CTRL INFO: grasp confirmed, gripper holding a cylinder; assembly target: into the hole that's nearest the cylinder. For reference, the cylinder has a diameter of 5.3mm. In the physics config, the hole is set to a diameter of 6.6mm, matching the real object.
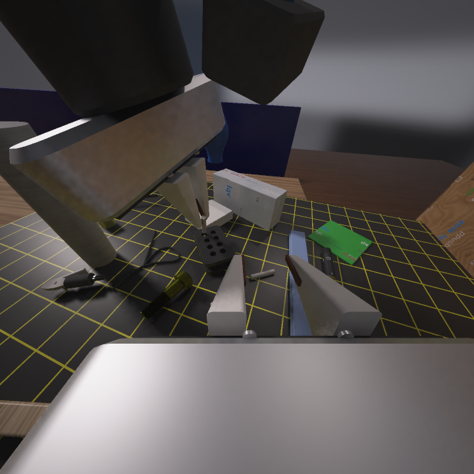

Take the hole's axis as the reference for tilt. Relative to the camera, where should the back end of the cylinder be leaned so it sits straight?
Away from the camera
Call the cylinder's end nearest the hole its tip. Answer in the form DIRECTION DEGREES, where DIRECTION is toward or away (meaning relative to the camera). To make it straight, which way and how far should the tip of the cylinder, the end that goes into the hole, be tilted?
toward 16
